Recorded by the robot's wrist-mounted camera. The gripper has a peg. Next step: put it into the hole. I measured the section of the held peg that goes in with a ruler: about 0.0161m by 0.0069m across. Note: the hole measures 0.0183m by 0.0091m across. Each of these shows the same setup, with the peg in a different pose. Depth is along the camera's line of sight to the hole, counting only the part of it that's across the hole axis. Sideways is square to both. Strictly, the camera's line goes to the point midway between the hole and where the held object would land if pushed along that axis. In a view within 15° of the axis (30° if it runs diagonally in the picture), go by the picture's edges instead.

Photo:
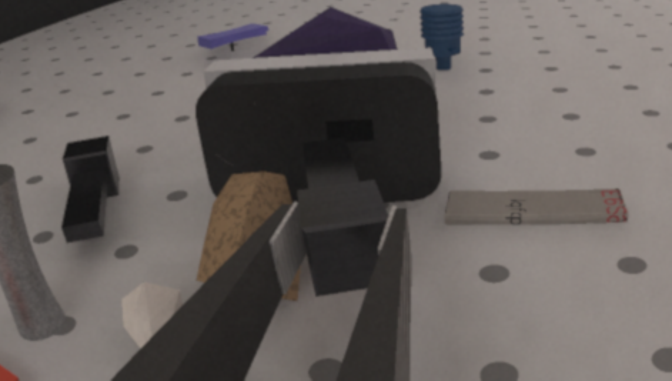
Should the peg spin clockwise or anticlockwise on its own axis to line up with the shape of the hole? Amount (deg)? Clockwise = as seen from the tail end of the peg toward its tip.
Anticlockwise, 0.2°
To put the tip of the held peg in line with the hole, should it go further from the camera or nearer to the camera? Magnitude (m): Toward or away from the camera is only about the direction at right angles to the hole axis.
Nearer, 0.0042 m
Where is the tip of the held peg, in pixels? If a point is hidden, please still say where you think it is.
(325, 148)
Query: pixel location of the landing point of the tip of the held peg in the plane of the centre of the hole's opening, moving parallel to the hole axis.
(327, 136)

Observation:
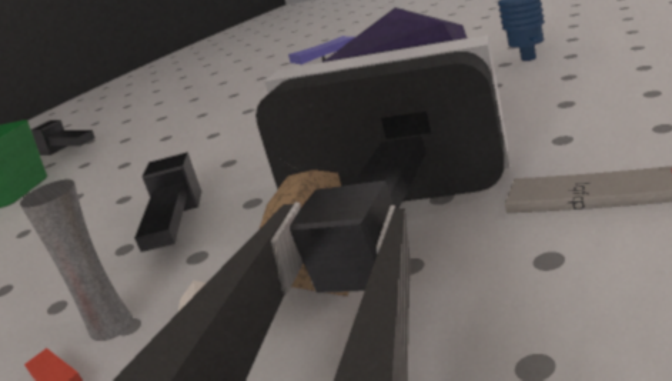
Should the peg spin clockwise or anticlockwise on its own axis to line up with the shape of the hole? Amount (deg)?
Clockwise, 3.1°
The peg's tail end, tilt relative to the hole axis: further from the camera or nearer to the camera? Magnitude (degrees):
Further, 2.9°
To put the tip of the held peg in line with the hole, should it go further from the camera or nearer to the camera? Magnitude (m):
Nearer, 0.0033 m
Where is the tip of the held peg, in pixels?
(403, 147)
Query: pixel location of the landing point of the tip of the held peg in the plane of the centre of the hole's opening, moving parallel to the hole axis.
(408, 134)

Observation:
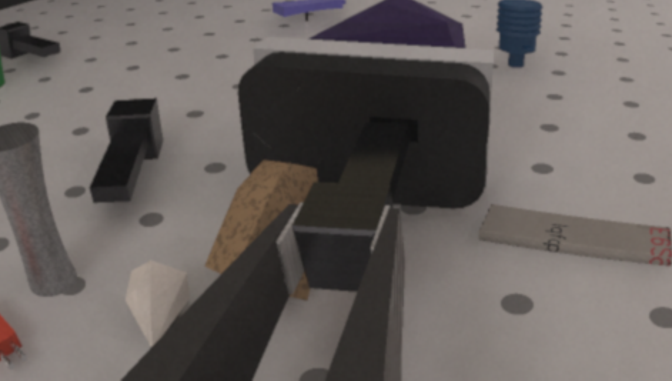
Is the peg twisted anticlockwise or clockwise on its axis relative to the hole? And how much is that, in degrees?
Anticlockwise, 4.2°
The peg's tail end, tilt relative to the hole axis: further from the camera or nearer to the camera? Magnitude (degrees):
Further, 4.5°
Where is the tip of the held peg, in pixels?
(387, 131)
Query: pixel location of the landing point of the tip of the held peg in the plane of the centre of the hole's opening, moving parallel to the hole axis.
(389, 128)

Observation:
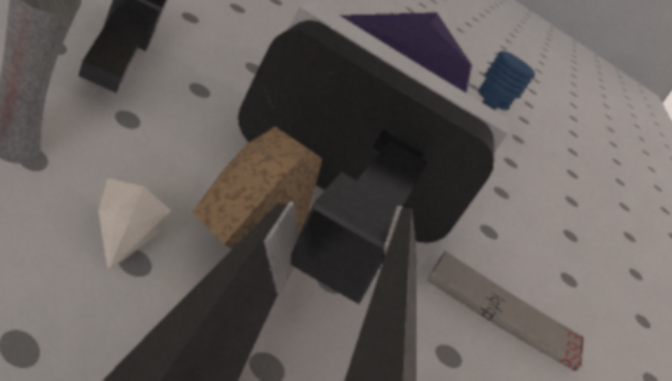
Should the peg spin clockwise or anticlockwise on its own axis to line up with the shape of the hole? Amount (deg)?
Clockwise, 4.3°
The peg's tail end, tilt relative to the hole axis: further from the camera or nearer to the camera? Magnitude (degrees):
Nearer, 1.4°
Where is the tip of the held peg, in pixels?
(405, 158)
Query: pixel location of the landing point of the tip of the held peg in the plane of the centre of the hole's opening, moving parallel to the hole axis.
(407, 152)

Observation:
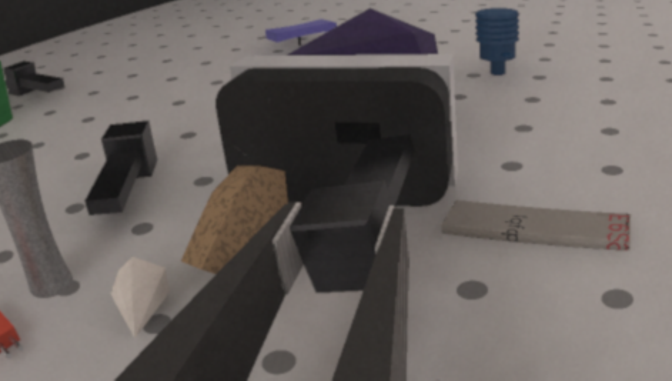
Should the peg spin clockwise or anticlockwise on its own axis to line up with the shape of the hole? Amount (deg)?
Clockwise, 9.5°
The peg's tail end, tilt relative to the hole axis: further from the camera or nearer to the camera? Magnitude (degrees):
Further, 1.4°
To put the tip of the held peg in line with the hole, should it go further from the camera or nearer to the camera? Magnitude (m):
Further, 0.0083 m
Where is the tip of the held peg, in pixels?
(391, 145)
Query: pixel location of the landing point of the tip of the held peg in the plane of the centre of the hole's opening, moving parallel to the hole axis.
(397, 132)

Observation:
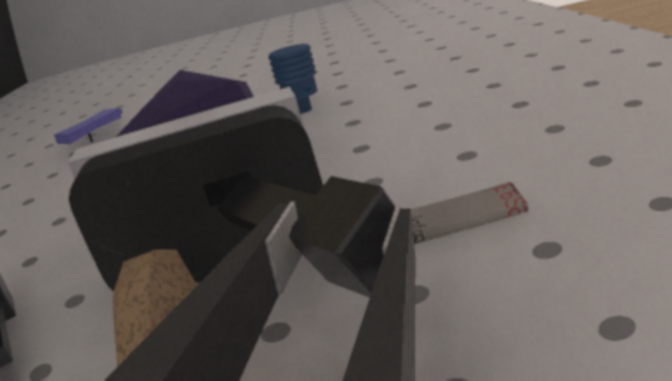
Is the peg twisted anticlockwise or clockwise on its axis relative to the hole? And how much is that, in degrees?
Anticlockwise, 20.7°
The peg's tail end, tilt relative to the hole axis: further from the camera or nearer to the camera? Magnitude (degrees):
Nearer, 6.6°
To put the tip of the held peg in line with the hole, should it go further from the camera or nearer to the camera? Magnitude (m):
Further, 0.0004 m
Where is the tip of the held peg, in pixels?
(236, 198)
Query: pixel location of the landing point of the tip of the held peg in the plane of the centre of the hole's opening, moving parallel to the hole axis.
(234, 187)

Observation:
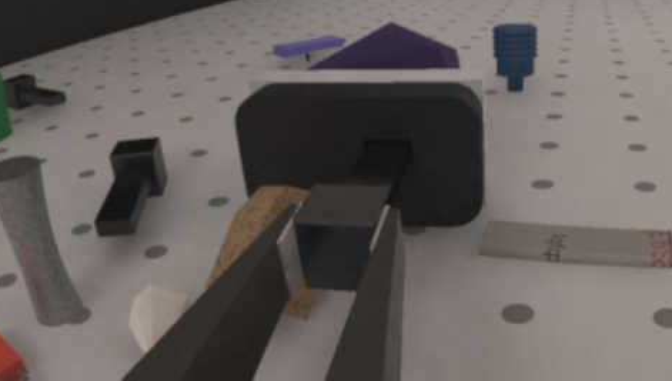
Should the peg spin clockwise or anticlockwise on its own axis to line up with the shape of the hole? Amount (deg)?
0.0°
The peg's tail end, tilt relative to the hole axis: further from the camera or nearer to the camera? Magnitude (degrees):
Nearer, 0.1°
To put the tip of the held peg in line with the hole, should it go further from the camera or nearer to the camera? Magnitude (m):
Nearer, 0.0002 m
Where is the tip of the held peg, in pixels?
(387, 153)
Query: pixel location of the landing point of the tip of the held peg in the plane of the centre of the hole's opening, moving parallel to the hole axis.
(388, 151)

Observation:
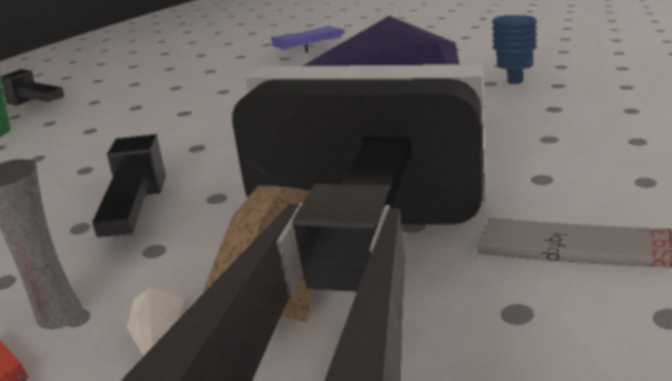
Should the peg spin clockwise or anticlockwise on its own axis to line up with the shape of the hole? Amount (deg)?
0.0°
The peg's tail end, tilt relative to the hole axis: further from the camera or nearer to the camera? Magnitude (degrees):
0.0°
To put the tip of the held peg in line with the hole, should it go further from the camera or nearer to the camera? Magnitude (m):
0.0000 m
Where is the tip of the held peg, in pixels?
(386, 149)
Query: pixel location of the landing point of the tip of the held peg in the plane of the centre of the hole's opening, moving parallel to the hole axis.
(386, 148)
